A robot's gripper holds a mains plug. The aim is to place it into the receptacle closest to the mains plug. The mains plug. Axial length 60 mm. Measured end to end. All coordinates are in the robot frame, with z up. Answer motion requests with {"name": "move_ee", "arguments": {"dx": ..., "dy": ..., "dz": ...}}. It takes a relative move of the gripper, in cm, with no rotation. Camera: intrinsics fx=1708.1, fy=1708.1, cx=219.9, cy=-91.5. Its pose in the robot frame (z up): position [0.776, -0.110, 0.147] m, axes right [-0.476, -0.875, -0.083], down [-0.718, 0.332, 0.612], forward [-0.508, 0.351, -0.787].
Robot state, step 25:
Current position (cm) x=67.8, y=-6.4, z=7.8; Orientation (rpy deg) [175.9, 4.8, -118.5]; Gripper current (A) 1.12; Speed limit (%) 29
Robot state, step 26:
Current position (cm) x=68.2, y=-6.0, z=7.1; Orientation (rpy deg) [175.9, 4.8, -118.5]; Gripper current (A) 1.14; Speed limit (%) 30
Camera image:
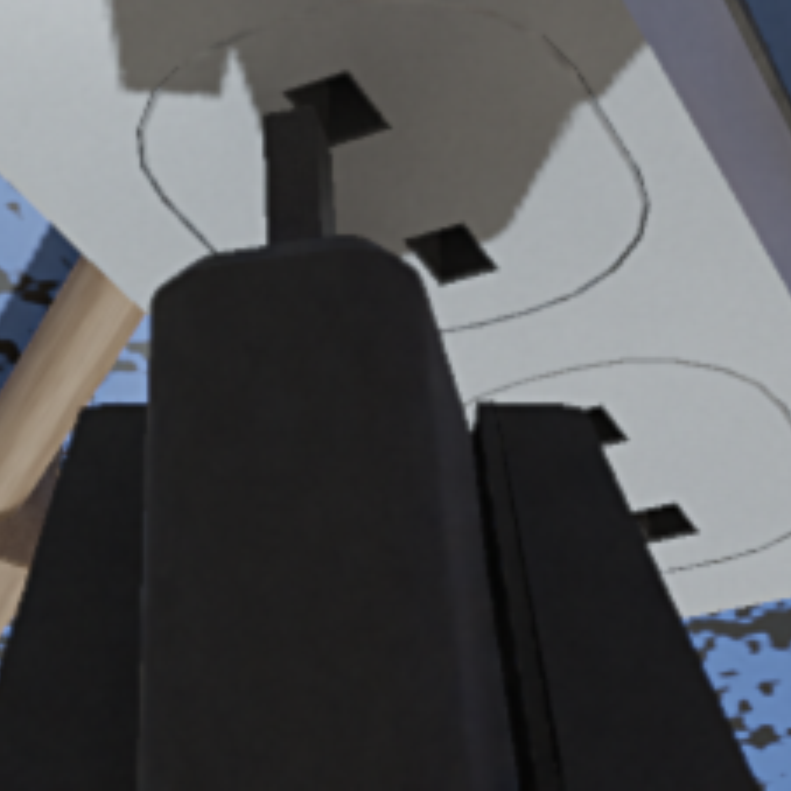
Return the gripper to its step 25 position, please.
{"name": "move_ee", "arguments": {"dx": -0.4, "dy": -0.4, "dz": 0.7}}
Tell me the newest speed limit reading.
30%
